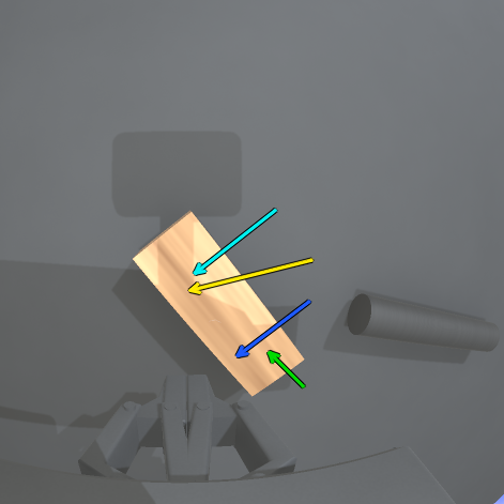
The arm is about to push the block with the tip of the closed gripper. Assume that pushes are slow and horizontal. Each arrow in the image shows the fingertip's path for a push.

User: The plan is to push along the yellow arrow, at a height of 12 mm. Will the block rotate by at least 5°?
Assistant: Yes.
